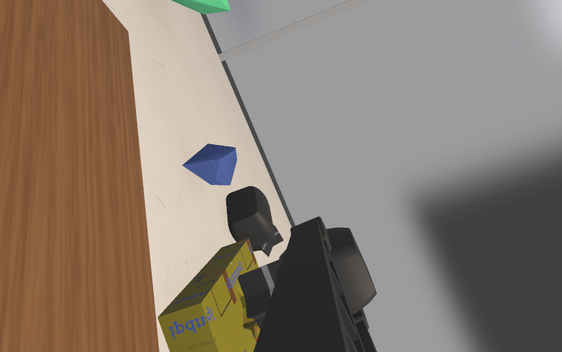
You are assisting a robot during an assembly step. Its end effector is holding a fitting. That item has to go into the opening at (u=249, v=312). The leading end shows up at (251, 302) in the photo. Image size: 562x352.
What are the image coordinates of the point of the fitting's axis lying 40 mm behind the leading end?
(348, 264)

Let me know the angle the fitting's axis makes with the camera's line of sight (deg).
73°

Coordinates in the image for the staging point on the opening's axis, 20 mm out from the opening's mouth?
(291, 299)

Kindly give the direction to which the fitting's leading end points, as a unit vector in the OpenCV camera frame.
[-0.91, 0.40, 0.13]

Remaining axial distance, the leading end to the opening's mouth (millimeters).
10.8 mm

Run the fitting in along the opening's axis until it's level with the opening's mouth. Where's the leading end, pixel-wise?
(226, 310)

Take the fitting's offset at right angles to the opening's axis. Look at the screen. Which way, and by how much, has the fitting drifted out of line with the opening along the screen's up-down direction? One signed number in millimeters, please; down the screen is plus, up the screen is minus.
-3.5 mm

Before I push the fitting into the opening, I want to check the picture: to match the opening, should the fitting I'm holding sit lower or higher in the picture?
lower

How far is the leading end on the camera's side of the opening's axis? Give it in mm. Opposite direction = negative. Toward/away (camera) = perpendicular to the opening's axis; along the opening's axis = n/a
30.0

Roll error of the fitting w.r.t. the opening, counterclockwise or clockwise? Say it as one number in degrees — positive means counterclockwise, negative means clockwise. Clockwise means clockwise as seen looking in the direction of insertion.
3

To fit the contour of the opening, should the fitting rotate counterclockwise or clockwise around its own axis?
clockwise

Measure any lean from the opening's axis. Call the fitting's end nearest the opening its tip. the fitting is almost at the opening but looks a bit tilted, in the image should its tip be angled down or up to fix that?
its tip should be angled up.

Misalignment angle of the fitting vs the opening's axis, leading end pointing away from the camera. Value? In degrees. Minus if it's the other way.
1
